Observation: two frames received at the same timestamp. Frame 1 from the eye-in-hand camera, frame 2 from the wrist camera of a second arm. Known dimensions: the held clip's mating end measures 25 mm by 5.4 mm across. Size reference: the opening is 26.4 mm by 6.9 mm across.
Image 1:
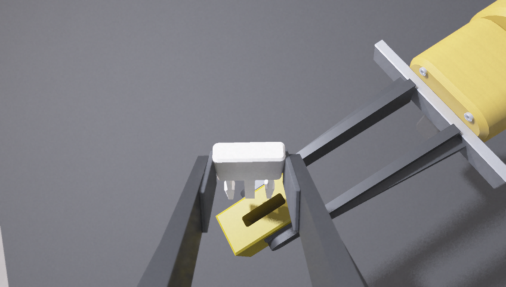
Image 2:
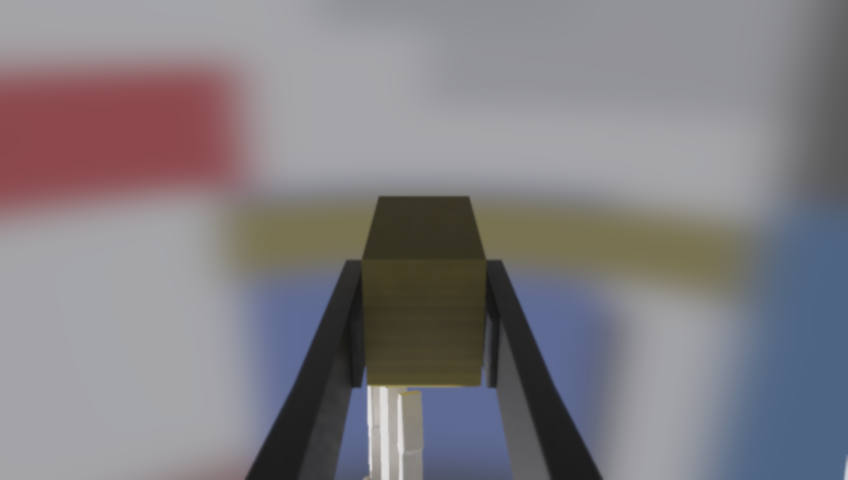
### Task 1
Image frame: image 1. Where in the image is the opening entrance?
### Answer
x=263, y=210
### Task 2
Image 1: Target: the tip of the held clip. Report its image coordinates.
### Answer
x=249, y=194
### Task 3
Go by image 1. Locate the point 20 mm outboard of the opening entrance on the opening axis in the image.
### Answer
x=253, y=204
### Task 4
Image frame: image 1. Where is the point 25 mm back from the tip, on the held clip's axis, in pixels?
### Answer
x=249, y=176
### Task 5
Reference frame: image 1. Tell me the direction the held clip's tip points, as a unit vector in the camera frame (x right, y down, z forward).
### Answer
[0.00, 0.47, 0.89]
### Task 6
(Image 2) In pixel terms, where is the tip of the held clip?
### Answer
x=393, y=382
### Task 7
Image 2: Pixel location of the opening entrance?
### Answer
x=423, y=341
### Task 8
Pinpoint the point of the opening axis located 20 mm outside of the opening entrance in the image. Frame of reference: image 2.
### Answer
x=423, y=408
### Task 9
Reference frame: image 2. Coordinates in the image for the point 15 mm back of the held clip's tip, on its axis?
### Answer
x=394, y=439
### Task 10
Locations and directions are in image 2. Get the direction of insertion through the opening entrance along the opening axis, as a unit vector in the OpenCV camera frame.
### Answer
[0.00, -0.94, -0.34]
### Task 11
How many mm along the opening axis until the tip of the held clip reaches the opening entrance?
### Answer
12.4 mm
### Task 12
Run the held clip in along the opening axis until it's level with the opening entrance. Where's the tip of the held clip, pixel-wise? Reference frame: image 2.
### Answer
x=392, y=341
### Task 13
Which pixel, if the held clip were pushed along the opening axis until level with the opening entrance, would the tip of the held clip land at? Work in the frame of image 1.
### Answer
x=256, y=198
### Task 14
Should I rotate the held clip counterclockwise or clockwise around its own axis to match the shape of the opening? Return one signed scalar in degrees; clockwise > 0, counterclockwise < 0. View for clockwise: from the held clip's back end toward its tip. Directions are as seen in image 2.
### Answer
-27.3
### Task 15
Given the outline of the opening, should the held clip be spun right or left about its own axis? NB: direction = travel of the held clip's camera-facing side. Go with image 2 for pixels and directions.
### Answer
left
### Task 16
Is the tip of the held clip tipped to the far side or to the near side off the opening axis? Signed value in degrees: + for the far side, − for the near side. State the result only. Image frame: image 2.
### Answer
18.1
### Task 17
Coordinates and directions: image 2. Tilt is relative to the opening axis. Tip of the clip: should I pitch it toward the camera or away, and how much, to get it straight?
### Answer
Toward, 18.1°
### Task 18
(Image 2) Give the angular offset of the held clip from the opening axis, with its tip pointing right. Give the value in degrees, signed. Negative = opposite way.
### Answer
-0.3
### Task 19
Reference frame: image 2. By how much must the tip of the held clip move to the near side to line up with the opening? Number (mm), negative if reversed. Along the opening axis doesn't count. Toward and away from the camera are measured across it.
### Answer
0.6
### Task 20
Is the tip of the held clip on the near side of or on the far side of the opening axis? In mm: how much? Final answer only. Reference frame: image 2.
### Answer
0.6 mm to the far side
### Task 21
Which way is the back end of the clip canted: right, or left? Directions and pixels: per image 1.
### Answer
It's canted right.
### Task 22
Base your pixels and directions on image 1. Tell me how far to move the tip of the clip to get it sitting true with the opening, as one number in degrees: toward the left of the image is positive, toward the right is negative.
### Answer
-16.0°
